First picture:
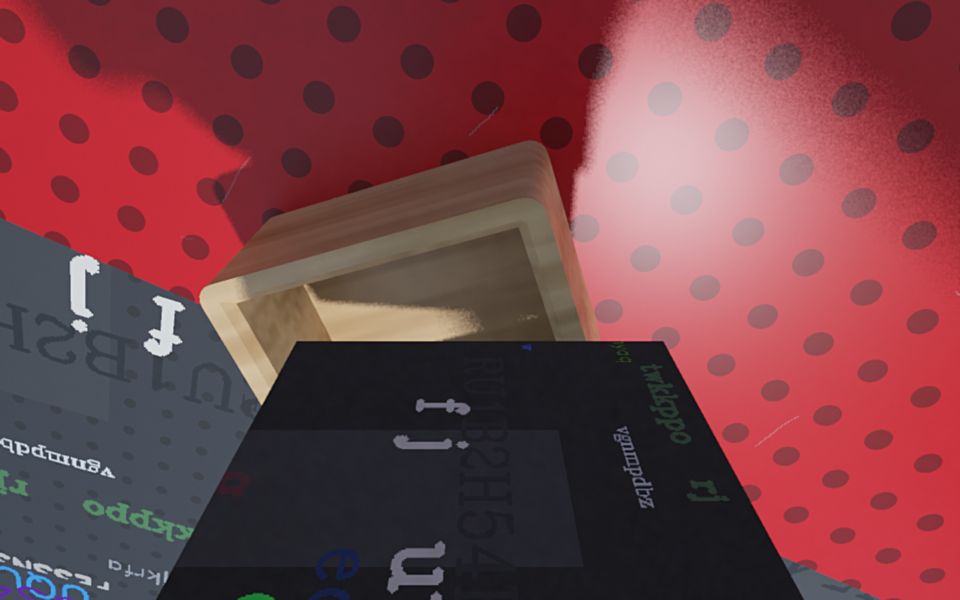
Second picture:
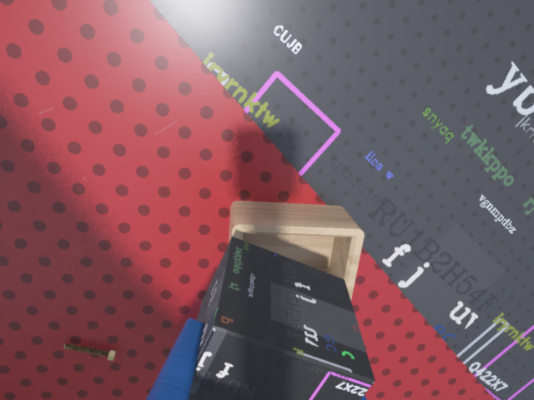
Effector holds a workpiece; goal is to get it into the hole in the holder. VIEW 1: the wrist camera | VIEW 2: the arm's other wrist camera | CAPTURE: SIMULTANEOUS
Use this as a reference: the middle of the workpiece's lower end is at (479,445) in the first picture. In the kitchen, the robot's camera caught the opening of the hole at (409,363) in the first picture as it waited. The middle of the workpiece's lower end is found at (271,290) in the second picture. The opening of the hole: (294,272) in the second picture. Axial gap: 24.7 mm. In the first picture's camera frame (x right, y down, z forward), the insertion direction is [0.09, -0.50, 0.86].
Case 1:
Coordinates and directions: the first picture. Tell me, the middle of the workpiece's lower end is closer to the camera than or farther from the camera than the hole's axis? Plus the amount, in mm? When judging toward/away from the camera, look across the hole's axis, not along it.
4.6 mm closer
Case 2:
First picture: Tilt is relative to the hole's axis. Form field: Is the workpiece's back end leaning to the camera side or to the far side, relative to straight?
The back end leans 6.5° to the camera side.
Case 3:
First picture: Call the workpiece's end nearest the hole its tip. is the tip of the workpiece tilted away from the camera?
yes
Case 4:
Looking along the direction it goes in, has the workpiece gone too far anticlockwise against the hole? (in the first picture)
No
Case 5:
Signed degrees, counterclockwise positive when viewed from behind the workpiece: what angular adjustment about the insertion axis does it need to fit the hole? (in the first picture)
+18.3
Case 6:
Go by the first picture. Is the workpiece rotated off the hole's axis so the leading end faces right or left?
left
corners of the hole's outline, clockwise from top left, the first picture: (232,308), (518,231), (579,416), (324,466)
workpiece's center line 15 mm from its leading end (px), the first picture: (479,506)
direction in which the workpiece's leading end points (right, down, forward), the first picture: [0.00, -0.41, 0.91]
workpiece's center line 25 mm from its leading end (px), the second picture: (271,326)
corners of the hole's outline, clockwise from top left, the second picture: (243,234), (353,238), (340,306), (237,305)
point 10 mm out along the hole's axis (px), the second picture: (297,282)
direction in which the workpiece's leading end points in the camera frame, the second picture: [0.01, -0.41, 0.91]
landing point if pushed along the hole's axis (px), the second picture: (266,265)
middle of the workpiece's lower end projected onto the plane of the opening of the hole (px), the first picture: (490,363)
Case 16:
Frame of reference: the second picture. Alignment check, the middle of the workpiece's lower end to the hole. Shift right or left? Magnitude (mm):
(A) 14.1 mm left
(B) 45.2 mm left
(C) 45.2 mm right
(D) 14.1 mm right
D
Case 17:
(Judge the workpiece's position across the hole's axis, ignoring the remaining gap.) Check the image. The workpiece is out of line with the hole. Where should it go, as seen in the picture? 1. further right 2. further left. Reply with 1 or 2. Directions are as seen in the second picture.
1
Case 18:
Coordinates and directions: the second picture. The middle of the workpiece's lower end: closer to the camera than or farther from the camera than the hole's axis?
closer
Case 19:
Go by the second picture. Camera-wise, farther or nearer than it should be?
Nearer
